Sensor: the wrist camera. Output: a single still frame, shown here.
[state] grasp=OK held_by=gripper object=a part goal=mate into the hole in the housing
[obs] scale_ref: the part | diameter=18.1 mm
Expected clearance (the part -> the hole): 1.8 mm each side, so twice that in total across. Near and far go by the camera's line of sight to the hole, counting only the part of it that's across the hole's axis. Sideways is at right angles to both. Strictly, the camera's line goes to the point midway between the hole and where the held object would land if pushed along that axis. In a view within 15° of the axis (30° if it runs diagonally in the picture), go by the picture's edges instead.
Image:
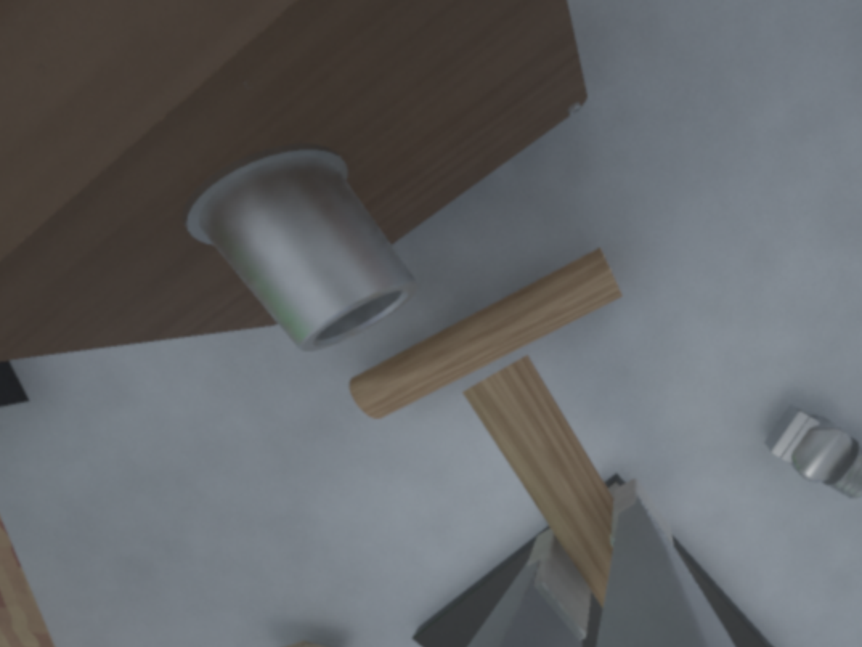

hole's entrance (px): (362, 318)
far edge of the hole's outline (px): (370, 323)
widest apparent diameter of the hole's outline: 100 px
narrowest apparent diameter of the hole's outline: 20 px
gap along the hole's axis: 2.56 cm
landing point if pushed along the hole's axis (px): (428, 276)
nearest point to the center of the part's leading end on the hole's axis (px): (434, 412)
